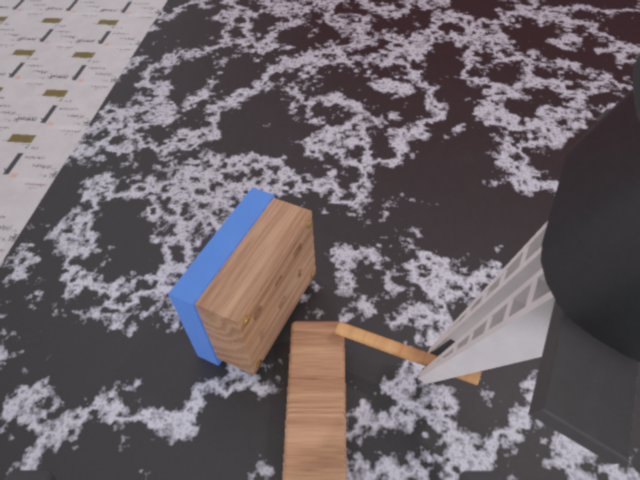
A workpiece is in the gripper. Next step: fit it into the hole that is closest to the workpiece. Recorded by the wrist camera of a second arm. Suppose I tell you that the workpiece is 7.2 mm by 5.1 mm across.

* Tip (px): (338, 327)
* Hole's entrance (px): (282, 301)
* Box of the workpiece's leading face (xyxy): [335, 321, 340, 333]
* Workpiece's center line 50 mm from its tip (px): (426, 359)
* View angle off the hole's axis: 71.1 degrees
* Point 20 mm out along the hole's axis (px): (313, 314)
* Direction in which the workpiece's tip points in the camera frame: [-0.89, -0.26, 0.37]
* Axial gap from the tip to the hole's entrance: 34.7 mm
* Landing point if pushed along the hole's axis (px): (282, 304)
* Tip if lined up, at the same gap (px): (338, 324)
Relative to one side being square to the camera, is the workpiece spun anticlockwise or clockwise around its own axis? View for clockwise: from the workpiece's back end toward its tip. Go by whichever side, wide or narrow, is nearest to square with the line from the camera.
Clockwise
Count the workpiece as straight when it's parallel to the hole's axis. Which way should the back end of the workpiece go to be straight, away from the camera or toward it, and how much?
Away from the camera, 4.7 degrees.
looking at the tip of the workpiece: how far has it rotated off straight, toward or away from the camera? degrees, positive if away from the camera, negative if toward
+4.7°
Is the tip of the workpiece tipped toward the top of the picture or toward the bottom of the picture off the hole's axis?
Down
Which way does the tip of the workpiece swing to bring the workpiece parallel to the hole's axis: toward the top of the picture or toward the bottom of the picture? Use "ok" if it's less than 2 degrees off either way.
Up
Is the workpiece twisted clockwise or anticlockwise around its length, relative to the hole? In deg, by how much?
Hard to tell from this view: somewhere between 6.0 degrees clockwise and 29.0 degrees anticlockwise. A closer look or another angle would help.
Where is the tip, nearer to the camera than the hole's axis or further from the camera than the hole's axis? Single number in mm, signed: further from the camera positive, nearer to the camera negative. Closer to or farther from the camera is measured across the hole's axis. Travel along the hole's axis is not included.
2.7
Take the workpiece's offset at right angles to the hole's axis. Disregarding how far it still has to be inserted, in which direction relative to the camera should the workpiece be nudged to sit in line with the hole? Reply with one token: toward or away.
toward
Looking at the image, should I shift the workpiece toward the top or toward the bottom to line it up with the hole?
Shift it toward the top of the image.
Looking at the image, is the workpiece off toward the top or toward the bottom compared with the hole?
It's off toward the bottom of the image.
